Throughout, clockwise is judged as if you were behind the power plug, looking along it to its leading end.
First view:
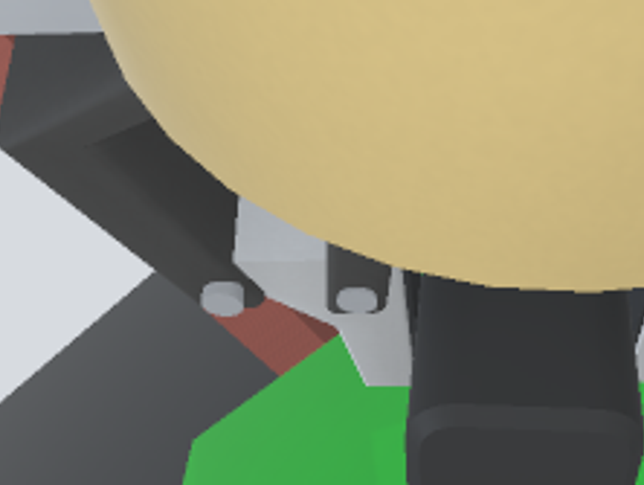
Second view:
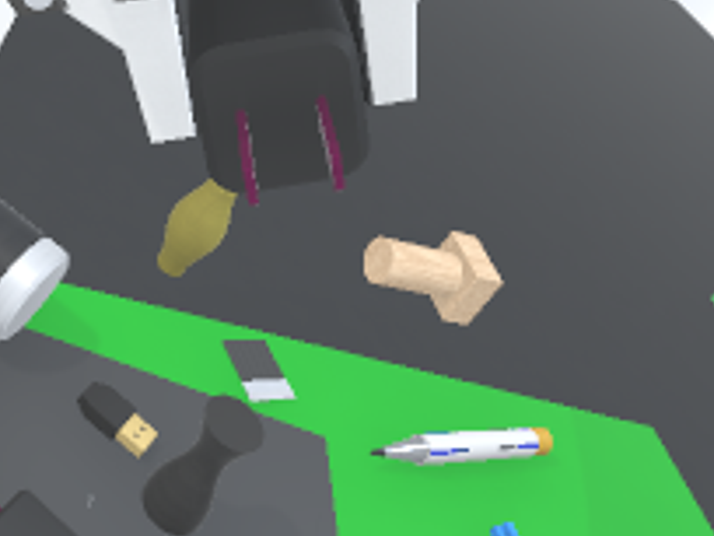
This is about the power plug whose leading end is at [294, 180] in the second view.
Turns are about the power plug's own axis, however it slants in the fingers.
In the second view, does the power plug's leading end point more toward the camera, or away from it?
Toward
